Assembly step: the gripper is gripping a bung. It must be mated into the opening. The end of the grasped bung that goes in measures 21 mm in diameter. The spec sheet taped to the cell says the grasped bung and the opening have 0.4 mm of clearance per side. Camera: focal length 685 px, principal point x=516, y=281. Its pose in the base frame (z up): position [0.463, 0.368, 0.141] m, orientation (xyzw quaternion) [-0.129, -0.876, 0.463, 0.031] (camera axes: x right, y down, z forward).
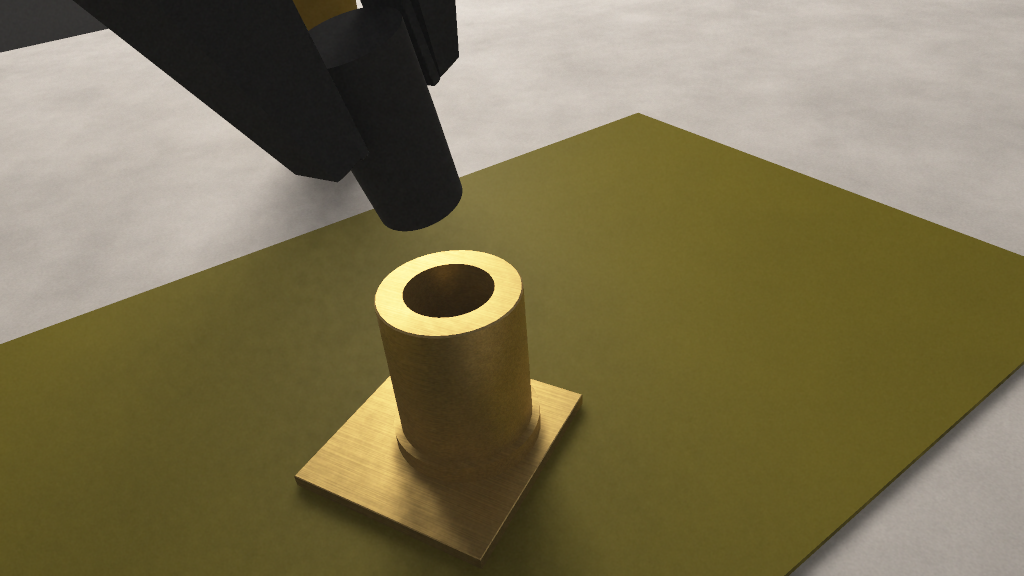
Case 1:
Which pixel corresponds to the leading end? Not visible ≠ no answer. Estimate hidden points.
x=420, y=201
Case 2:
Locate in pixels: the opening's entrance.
x=448, y=289
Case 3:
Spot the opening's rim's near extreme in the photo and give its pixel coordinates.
x=453, y=316
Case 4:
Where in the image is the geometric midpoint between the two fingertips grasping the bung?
x=384, y=117
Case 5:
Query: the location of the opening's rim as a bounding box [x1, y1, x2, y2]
[402, 263, 494, 317]
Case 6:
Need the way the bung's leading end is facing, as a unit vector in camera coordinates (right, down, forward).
[0.26, 0.67, 0.69]
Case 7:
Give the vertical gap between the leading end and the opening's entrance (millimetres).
22 mm
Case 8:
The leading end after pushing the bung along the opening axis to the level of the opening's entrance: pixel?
x=434, y=284
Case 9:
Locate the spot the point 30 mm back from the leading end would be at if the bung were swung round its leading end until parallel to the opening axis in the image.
x=398, y=64
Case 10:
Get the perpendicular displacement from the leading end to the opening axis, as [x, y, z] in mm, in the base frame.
[-2.9, 3.1, 0.0]
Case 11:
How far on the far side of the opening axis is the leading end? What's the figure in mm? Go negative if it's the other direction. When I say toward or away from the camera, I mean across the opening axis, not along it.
3
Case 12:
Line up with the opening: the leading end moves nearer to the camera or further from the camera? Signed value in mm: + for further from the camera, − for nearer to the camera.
-3
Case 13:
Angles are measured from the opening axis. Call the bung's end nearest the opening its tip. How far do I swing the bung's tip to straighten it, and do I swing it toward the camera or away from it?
9°, toward the camera
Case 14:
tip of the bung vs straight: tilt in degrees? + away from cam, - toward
+9°
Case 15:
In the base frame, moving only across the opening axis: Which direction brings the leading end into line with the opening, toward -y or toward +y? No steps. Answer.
+y
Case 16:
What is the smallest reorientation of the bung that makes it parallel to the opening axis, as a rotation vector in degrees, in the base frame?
[7, -14, 0]
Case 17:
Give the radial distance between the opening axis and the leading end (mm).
4 mm
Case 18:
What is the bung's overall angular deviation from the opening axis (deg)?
16°
